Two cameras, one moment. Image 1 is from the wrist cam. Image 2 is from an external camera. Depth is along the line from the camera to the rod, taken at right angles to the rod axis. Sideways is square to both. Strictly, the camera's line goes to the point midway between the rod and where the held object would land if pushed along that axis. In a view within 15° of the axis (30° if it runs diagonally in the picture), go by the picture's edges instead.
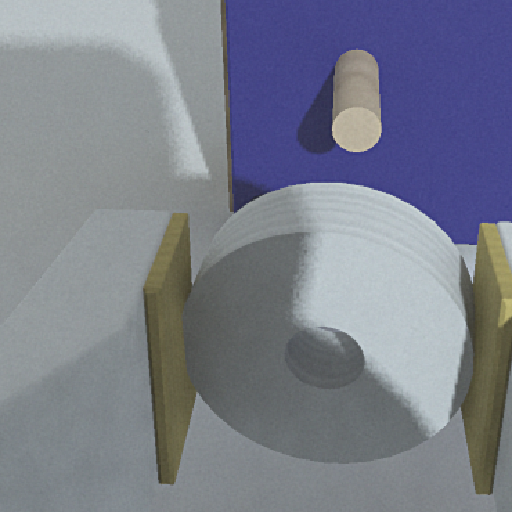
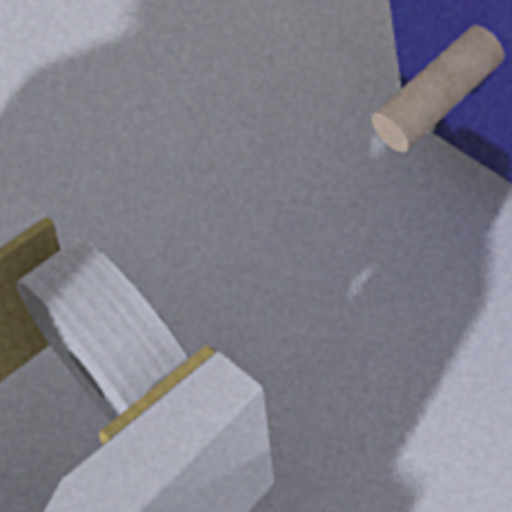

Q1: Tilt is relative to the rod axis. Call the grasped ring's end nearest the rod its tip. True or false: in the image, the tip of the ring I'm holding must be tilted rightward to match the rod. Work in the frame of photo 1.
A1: False

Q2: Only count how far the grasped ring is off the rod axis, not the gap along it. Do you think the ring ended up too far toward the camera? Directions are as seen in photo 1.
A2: Yes

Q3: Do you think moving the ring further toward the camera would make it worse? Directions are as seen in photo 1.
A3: Yes

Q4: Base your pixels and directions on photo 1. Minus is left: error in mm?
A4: -2 mm

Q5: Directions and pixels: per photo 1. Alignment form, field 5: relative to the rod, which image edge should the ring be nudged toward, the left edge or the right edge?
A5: Right edge

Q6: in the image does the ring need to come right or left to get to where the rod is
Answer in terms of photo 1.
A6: right
